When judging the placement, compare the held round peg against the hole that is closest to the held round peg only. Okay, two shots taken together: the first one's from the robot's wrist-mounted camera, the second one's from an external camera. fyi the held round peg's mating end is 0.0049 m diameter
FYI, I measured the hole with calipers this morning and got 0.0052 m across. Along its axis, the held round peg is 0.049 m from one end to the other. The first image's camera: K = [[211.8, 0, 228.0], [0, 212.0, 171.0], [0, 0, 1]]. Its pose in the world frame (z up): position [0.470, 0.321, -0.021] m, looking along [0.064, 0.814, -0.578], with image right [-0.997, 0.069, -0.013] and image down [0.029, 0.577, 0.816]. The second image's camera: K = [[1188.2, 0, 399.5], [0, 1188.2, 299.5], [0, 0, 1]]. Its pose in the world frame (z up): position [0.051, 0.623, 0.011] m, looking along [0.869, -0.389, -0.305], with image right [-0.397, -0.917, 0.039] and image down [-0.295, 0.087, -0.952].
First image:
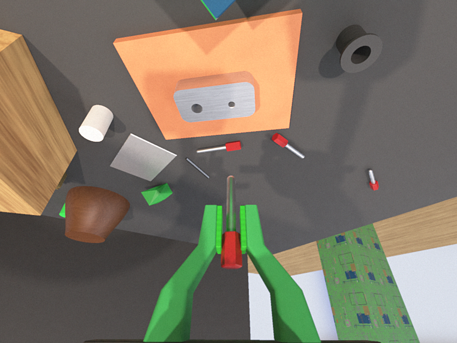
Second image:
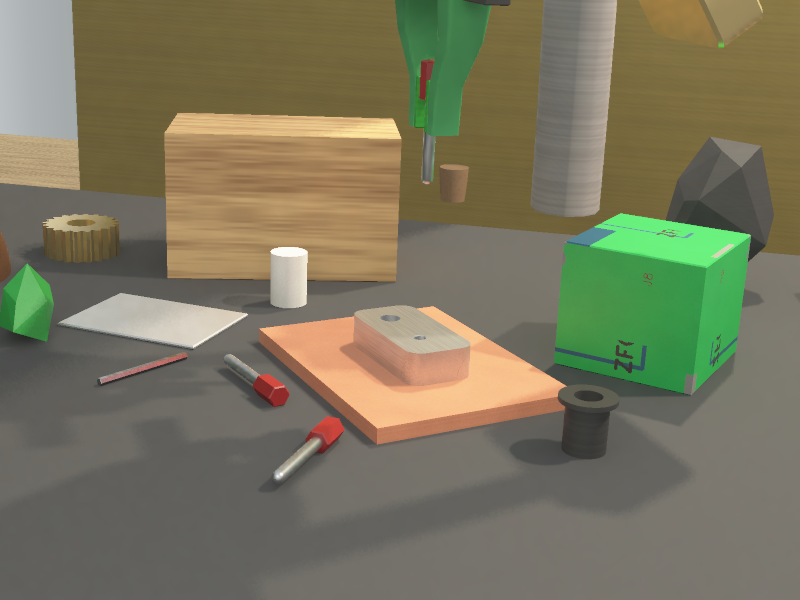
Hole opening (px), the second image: [419, 337]
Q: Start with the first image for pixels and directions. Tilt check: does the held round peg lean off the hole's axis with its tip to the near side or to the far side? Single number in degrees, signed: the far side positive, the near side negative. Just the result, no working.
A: 0
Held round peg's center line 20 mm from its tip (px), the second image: [429, 134]
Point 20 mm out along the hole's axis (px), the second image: [421, 291]
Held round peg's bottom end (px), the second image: [426, 183]
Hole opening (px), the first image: [231, 104]
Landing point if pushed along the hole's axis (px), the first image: [231, 104]
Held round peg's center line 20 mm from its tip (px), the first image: [231, 207]
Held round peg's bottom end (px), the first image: [230, 176]
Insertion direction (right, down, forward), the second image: [-0.04, 0.95, 0.30]
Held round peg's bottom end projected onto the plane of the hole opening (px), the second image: [419, 337]
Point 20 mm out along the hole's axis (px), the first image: [231, 122]
